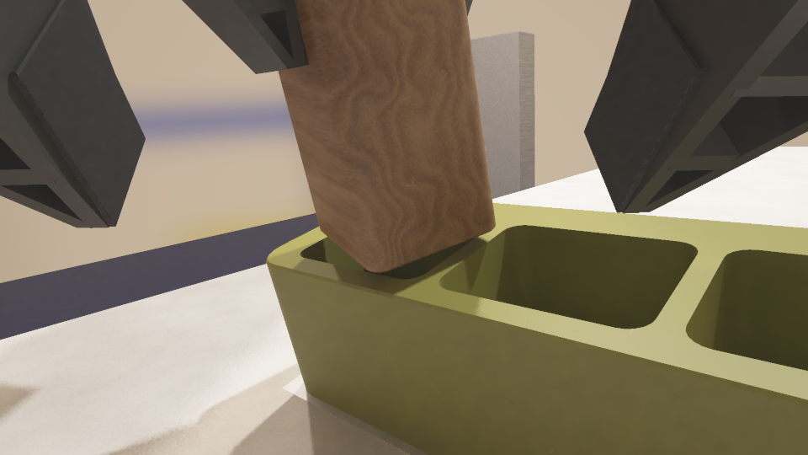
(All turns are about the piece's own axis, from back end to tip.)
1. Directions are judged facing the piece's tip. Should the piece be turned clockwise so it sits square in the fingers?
yes
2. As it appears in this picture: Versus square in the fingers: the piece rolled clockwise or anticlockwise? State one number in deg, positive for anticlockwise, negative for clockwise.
-12
